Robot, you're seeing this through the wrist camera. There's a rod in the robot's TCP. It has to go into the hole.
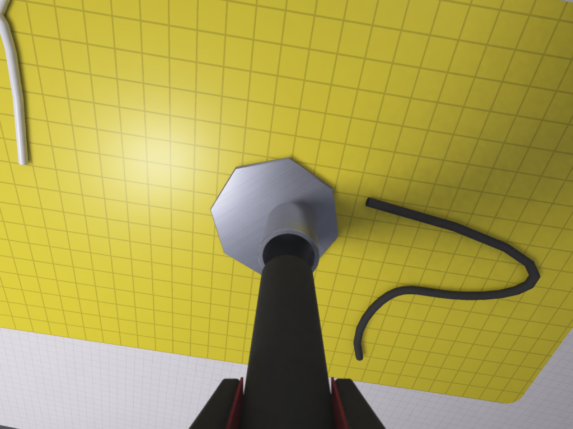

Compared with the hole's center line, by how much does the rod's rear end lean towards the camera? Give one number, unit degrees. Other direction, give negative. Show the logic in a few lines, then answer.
If it were straight, the rod would be seen about 35° from end-on
It's seen about 35° from end-on
Its rear end leans 35 - 35 = 0°
Final answer: 0
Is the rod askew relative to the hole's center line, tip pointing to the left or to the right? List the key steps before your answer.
Tip at [287, 277]
50 mm back along its center line: [287, 362]
If it were straight, that would be at [280, 360]
The difference has a component of 6.8 px to the right
At about 2.87 px/mm, that's 6.8 / 2.87 = 2.4 mm
Its rear end leans asin(2.4 / 50) = 3° that way, so its tip points to the left
Final answer: Left
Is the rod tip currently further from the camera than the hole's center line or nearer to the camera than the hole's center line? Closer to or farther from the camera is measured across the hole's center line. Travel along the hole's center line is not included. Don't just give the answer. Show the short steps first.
Tip at [287, 277], hole at [288, 257]
Gap along the axis ≈ 12.3 mm
Pushed straight in, it lands at [288, 264]
Its miss has a component of 7.6 px further from the camera
Scale that way ≈ 1.56 px/mm
Offset = 7.6 / 1.56 = 4.9 mm
Final answer: Further
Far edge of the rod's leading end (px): [285, 298]
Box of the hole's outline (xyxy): [262, 233, 314, 278]
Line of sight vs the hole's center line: 31°
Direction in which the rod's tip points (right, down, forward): [0.00, -0.40, 0.92]
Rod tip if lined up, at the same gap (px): [287, 269]
